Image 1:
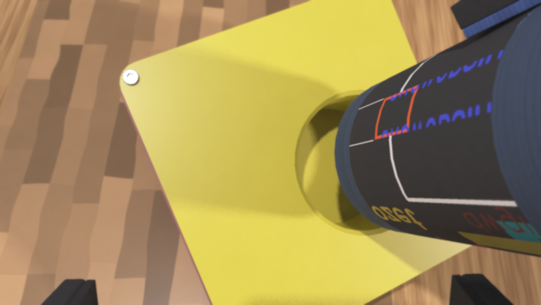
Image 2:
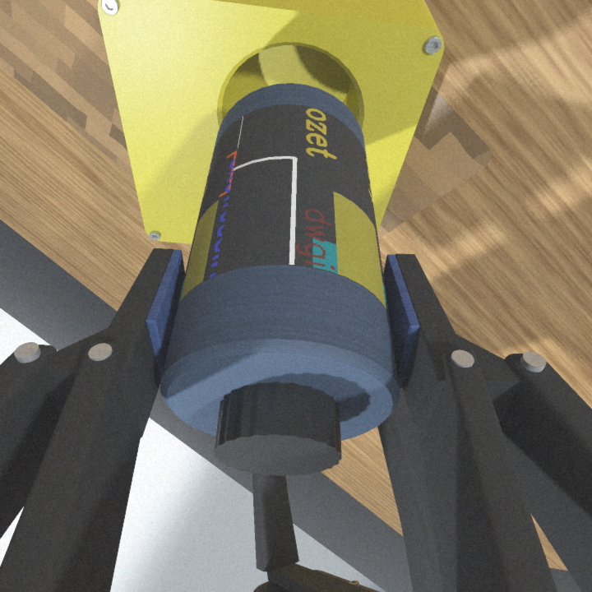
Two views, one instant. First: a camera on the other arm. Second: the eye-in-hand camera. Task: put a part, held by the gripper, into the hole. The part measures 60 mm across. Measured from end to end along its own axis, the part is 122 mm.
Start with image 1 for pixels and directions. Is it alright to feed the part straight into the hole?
No. Shift the part 2.9 mm closer to the camera. Then guide it straight in.
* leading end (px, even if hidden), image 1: (403, 155)
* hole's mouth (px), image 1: (364, 161)
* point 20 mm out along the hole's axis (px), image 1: (385, 159)
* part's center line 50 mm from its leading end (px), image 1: (491, 142)
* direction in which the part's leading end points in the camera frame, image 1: [-0.23, 0.08, 0.97]
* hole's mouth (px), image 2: (290, 120)
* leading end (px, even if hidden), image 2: (290, 153)
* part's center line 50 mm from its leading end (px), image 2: (286, 241)
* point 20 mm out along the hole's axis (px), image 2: (289, 145)
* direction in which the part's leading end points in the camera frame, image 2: [0.03, -0.79, 0.62]
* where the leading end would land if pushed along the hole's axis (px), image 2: (291, 114)
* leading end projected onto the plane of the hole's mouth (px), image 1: (370, 159)
